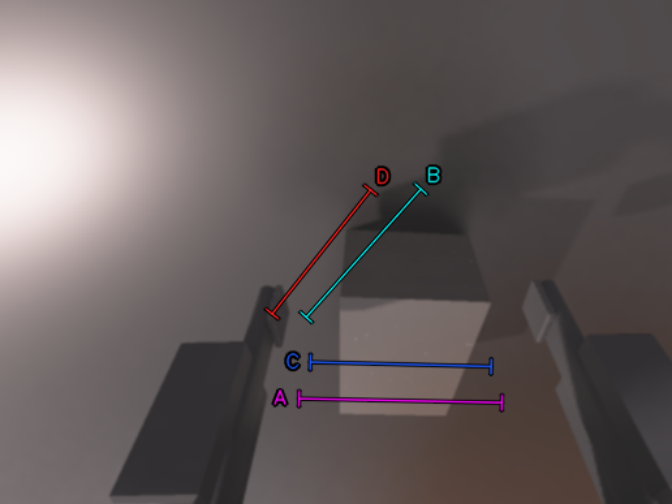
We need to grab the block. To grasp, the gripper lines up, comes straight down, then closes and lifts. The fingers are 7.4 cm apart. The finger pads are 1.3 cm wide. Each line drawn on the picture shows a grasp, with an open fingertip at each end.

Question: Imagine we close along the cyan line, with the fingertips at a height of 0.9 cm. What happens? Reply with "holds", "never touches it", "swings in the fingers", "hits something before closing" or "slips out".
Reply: slips out
